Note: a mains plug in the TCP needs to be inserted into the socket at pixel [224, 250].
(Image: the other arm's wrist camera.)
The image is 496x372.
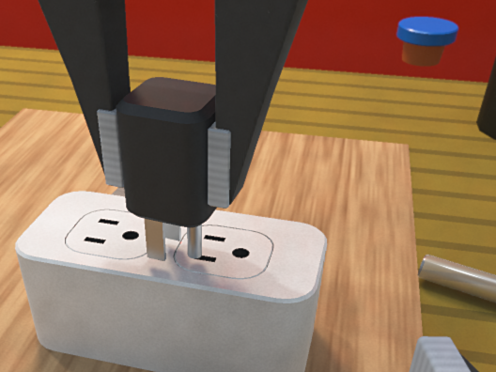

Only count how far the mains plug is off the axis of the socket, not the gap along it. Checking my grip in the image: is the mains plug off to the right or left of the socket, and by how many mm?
Left, 15.5 mm

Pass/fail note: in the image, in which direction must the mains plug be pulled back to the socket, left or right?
Right

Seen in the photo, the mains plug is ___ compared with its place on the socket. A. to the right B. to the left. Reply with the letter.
B

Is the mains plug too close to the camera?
Yes.

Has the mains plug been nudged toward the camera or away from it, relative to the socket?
Toward it

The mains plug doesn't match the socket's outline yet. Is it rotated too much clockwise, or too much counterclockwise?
It's rotated too much clockwise.

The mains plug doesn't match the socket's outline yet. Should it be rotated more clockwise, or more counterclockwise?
It should be rotated more counterclockwise.

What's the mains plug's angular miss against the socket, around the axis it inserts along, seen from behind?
5.7 degrees clockwise
